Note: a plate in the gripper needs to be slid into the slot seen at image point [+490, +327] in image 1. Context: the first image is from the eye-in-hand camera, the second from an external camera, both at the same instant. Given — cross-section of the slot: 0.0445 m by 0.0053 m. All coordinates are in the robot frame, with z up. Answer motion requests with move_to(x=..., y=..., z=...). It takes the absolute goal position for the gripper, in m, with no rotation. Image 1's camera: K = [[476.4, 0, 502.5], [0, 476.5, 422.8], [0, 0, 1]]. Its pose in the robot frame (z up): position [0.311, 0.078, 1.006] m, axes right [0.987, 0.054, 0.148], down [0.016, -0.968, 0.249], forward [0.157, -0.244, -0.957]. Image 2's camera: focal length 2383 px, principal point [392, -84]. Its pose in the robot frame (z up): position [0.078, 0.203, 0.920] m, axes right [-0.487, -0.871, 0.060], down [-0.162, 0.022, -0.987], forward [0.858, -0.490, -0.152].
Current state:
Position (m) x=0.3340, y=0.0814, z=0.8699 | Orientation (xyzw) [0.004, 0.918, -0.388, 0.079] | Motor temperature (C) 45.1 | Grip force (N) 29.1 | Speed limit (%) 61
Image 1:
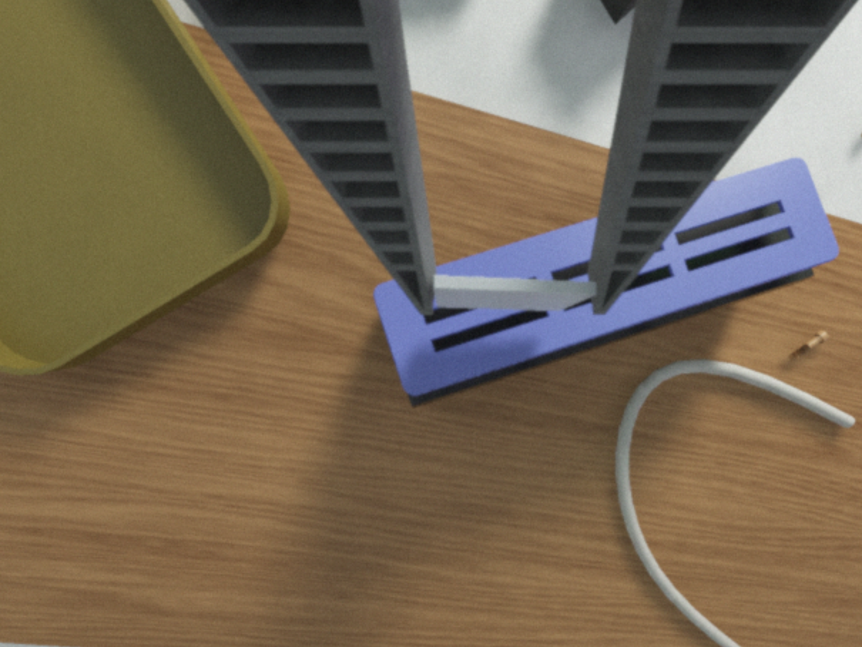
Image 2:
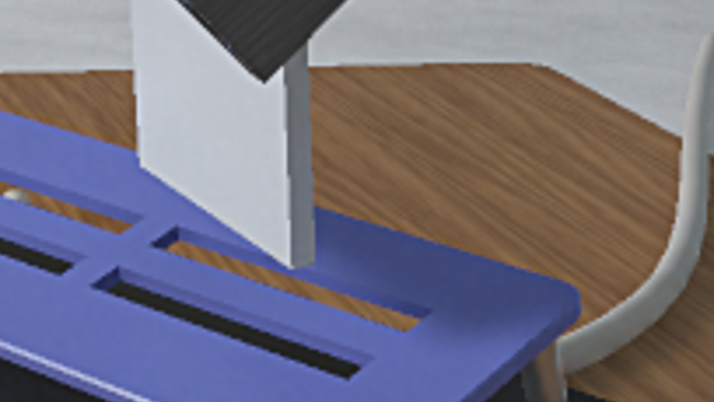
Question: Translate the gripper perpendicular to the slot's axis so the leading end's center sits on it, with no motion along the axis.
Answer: move_to(x=0.3314, y=0.0762, z=0.8713)
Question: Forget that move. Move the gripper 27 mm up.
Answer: move_to(x=0.3340, y=0.0814, z=0.8969)
